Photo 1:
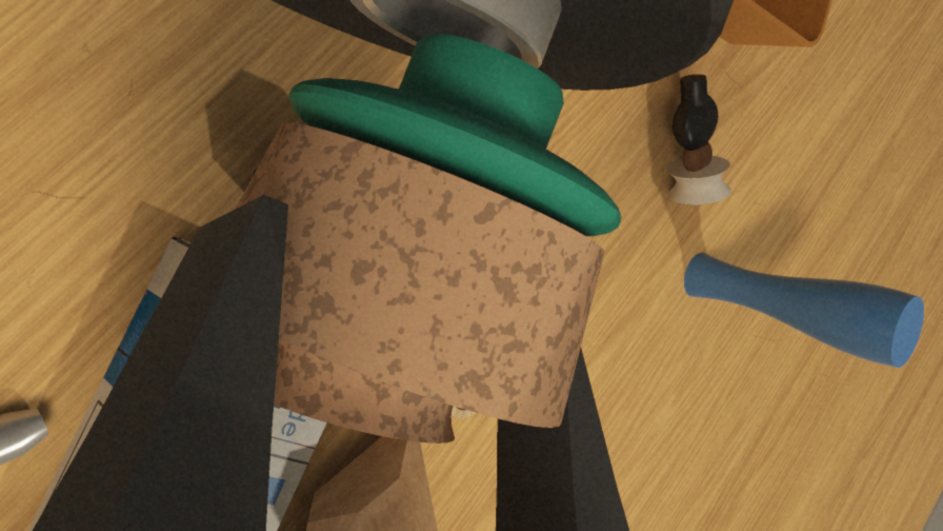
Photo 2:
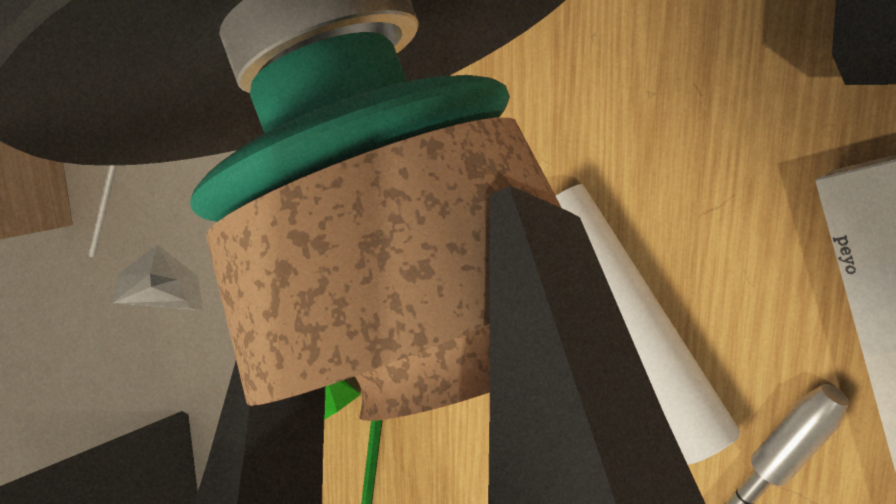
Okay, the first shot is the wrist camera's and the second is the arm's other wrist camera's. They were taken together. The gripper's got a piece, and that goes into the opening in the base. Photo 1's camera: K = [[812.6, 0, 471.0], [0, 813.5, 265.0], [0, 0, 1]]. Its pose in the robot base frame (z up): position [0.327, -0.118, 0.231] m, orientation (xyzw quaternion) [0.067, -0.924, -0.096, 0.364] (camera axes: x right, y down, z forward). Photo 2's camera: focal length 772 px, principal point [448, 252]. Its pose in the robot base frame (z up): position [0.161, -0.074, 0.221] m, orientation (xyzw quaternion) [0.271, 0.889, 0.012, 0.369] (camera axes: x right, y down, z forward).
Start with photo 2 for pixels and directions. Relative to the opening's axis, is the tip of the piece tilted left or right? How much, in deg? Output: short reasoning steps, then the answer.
Tip at [320, 65]
50 mm back along its center line: [431, 355]
If it were straight, that would be at [427, 357]
The difference has a component of 4.0 px right
At about 6.27 px/mm, that's 4.0 / 6.27 = 0.6 mm
Its back end leans asin(0.6 / 50) = 1° that way, so its tip points left
Answer: 1° left
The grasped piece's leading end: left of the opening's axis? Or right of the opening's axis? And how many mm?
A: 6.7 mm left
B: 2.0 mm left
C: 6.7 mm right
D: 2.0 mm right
B
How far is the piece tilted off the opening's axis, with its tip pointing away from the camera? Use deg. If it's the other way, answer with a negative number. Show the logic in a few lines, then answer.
If it were straight, the piece would be seen about 73° from end-on
It's seen about 73° from end-on
Its back end leans 73 - 73 = 0°
Answer: 0
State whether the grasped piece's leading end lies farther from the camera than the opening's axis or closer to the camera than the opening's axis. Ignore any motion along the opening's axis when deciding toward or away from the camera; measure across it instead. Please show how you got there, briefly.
Photo 2: tip at [320, 65], opening at [330, 58]
Photo 1: tip at [492, 69], opening at [441, 28]
Let g be the gap along the axis, d the offset away from photo 2's camera, and s the offset to the right in photo 2
s ≈ -2.0 mm
In photo 2 it looks 0.5 mm out along the axis: 0.95 g + 0.3 d = 0.5
In photo 1 it looks 9.4 mm across the axis (right is positive): -0.99 d + 0.12 s = 9.4
Solving: g = 3.6 mm, d = -9.7 mm
Answer: closer
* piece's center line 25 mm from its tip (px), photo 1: [432, 221]
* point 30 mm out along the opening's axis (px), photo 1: [372, 209]
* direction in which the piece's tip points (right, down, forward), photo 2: [-0.36, -0.93, 0.01]
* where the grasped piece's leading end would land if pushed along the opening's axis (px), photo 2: [312, 44]
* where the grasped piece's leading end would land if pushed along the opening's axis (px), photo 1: [500, 47]
